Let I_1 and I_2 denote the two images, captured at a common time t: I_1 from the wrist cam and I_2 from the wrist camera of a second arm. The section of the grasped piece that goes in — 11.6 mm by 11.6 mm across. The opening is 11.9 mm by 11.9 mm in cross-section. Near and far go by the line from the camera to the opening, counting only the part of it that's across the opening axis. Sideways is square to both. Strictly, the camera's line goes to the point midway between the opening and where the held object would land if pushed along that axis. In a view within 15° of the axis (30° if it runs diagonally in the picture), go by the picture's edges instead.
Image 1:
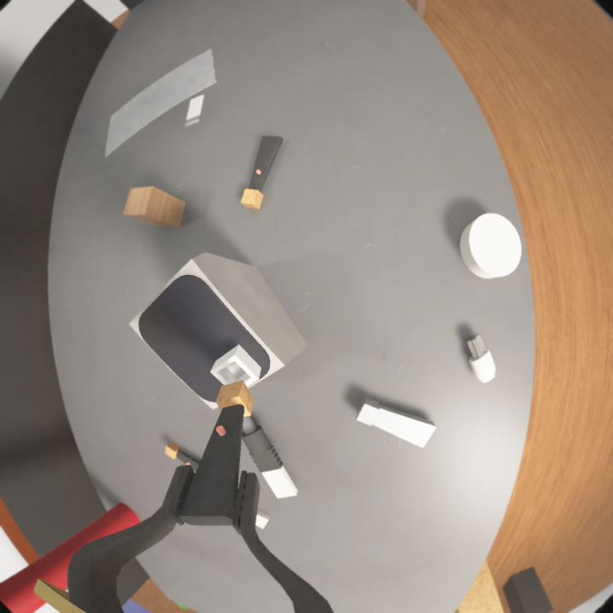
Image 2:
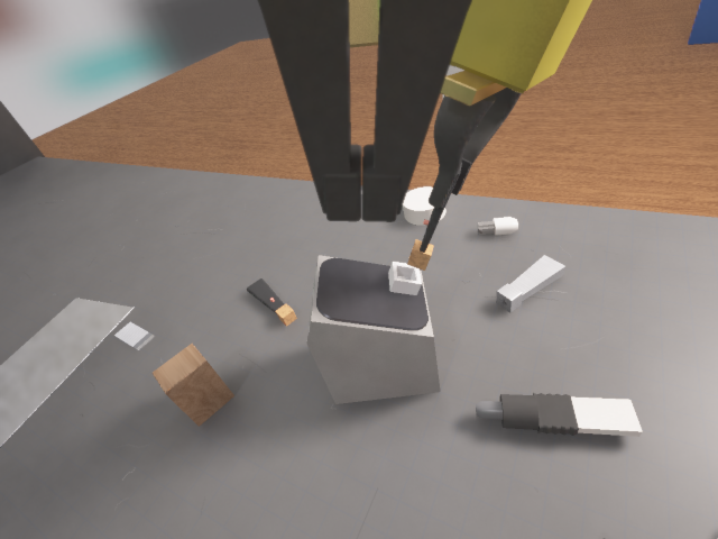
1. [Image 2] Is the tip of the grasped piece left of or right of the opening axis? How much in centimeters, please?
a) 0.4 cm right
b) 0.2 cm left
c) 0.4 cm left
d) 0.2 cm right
a
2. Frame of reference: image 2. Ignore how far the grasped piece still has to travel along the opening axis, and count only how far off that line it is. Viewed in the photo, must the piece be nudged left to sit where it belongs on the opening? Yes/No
Yes
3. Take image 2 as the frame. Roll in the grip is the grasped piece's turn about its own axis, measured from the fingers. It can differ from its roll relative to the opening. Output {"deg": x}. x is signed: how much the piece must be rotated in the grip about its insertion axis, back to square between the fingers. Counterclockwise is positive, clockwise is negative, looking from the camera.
{"deg": -17}
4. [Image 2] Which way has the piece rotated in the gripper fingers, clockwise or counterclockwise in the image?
Counterclockwise
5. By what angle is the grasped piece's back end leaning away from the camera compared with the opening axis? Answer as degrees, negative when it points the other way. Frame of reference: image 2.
1
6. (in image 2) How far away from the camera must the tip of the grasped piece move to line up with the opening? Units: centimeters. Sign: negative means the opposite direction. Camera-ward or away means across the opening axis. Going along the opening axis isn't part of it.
-0.2
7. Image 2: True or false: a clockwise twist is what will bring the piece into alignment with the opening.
False
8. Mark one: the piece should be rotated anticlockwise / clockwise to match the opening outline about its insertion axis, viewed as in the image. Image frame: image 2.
anticlockwise
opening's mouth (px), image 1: [234, 375]
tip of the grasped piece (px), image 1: [237, 391]
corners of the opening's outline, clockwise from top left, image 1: [217, 373], [234, 361], [250, 378], [234, 388]
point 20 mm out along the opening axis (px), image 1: [225, 402]
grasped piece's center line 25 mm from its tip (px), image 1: [227, 429]
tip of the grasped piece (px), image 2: [417, 262]
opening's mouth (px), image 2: [406, 272]
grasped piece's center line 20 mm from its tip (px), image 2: [427, 237]
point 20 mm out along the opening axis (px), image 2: [416, 248]
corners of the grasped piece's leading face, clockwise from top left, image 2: [410, 255], [427, 260], [424, 270], [407, 264]
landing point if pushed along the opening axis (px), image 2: [413, 272]
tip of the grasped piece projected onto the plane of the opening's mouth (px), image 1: [241, 381]
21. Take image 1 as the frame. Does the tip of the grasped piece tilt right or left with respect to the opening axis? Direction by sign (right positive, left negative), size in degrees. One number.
-1
